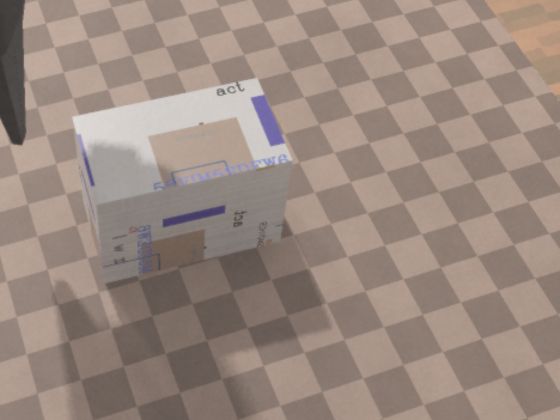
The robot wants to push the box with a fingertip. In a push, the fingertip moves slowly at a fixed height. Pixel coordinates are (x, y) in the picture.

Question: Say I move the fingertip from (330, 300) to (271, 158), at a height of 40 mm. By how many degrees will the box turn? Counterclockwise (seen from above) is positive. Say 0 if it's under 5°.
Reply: 19
